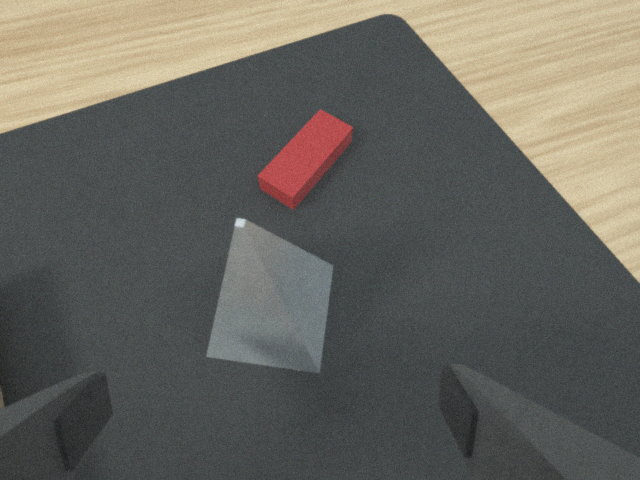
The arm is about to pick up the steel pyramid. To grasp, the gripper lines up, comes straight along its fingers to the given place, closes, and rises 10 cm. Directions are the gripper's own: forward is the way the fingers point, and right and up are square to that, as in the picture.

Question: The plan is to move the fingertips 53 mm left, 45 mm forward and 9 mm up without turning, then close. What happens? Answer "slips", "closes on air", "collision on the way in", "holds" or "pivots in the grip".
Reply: collision on the way in
